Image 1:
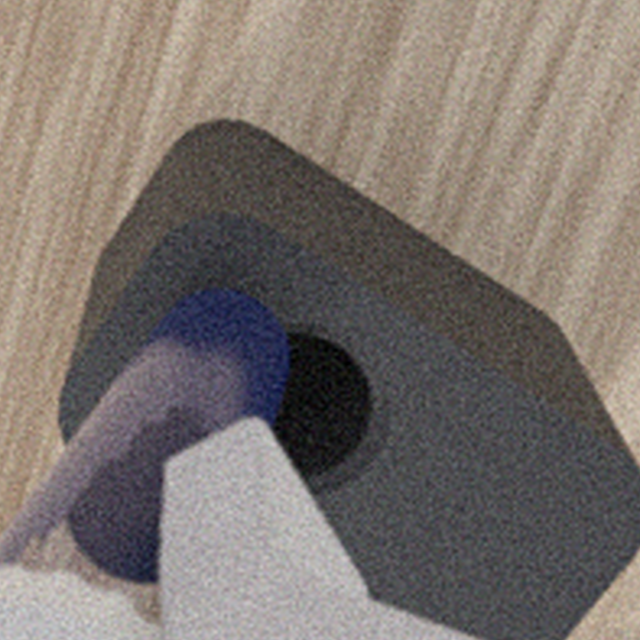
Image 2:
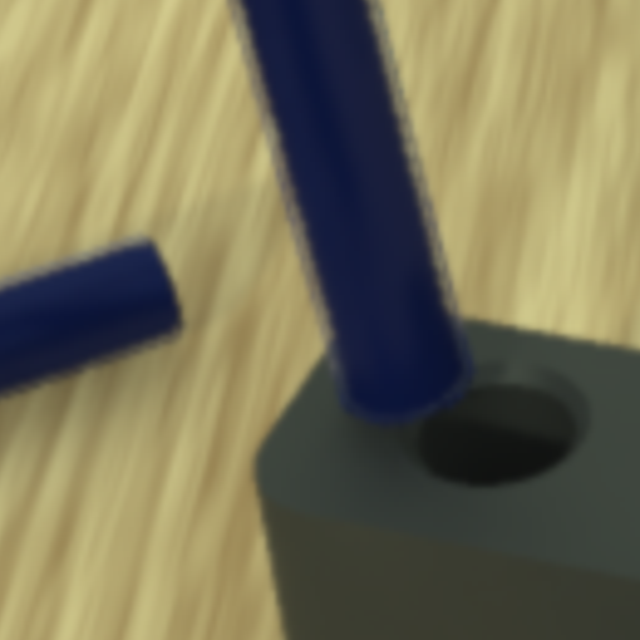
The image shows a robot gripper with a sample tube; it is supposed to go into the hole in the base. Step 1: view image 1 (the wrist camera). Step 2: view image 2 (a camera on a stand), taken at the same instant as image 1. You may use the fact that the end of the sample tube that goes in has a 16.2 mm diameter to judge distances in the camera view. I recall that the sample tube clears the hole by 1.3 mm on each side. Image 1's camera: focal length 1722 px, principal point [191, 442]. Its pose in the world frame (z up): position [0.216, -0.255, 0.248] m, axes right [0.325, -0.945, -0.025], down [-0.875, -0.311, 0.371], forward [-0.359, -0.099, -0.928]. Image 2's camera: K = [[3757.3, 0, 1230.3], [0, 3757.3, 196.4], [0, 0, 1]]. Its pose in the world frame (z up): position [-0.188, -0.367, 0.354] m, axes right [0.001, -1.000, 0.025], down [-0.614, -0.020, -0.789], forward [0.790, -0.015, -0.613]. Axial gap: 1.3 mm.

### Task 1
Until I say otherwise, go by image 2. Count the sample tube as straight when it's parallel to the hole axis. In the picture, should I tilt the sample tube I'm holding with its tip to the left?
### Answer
Yes
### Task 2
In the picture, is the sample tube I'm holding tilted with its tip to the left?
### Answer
No
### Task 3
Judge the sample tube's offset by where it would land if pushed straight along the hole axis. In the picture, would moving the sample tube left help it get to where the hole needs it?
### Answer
No
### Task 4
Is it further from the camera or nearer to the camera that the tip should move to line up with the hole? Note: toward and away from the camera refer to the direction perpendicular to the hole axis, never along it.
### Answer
Nearer
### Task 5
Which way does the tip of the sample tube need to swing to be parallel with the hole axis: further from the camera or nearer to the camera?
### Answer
Further
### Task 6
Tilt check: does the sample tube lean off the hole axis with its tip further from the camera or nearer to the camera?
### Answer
Nearer
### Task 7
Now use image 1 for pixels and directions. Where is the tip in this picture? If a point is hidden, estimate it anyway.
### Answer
[221, 355]
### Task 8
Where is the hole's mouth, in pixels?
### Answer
[295, 412]
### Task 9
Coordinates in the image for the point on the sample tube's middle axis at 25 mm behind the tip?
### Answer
[197, 402]
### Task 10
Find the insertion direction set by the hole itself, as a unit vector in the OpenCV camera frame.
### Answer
[0.02, -0.37, 0.93]
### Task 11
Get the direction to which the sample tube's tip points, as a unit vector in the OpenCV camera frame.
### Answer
[0.11, -0.24, 0.96]
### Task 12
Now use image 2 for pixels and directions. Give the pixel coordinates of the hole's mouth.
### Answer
[494, 423]
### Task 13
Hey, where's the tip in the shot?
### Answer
[408, 389]
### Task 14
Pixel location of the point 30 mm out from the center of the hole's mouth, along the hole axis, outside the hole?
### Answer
[469, 225]
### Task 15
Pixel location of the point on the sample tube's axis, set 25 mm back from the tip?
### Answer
[361, 214]
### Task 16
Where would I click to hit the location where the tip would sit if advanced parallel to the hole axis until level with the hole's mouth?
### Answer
[409, 397]
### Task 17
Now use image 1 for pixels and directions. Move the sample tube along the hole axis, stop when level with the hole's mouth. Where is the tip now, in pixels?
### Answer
[221, 351]
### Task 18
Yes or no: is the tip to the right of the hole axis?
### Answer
No
